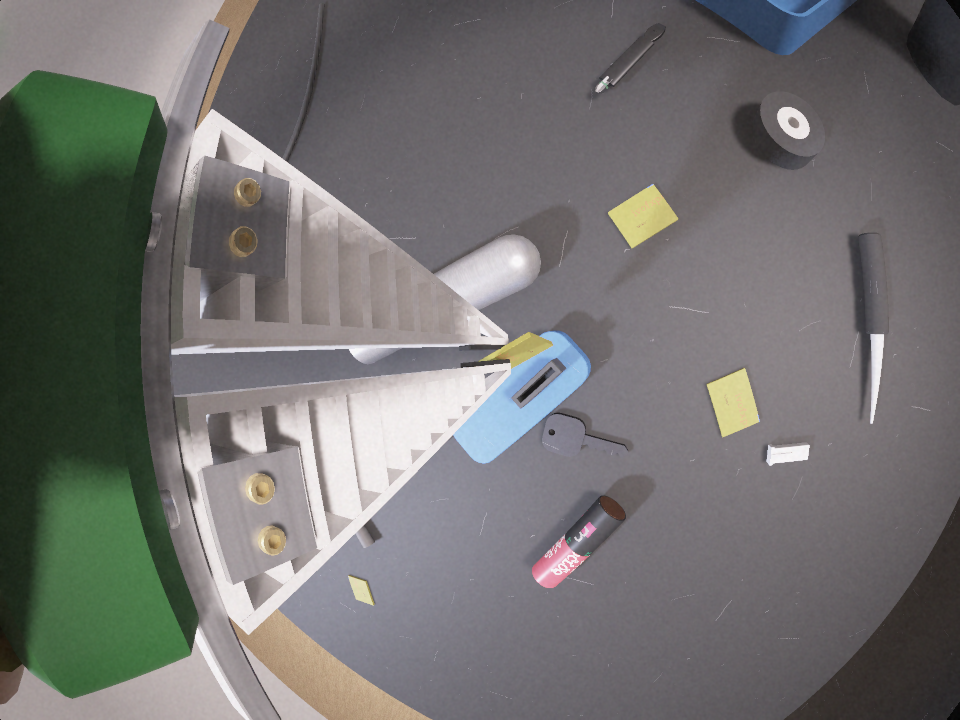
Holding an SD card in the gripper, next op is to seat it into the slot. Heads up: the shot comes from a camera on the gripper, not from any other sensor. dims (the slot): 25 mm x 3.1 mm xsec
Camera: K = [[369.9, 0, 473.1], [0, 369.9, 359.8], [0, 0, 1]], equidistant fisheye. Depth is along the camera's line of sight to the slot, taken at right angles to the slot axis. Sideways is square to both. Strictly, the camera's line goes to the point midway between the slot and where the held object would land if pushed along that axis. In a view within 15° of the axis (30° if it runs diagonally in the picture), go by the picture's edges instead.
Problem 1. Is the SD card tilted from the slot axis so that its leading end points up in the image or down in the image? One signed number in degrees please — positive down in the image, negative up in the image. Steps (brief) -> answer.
Leading end at (530, 355)
30 mm back along its center line: (505, 349)
If it were straight, that would be at (509, 363)
The difference has a component of 13.8 px up in the image
At about 2.58 px/mm, that's 13.8 / 2.58 = 5.3 mm
Its tail end leans asin(5.3 / 30) = 10° that way, so its leading end points down in the image
Answer: 10

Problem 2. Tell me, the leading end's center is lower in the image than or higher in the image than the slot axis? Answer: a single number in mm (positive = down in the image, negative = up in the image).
-13.8

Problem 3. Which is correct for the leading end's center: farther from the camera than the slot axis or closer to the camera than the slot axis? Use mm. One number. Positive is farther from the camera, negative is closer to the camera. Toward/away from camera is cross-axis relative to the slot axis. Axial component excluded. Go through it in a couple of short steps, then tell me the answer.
Leading end at (530, 355), slot at (535, 385)
Gap along the axis ≈ 16.0 mm
Pushed straight in, it lands at (539, 352)
Its miss has a component of 17.8 px closer to the camera
Scale that way ≈ 1.89 px/mm
Offset = 17.8 / 1.89 = 9.4 mm
Answer: -9.4

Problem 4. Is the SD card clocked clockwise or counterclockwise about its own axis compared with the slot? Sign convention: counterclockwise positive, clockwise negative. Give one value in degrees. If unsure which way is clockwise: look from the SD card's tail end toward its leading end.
-14

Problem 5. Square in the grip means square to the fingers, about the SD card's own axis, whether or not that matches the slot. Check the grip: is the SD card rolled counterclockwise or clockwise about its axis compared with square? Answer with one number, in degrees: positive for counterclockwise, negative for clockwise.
23
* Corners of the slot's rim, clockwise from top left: (516, 398), (550, 366), (555, 371), (520, 402)
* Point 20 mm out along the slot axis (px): (524, 392)
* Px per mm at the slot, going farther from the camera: 1.9
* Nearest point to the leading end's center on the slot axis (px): (526, 391)
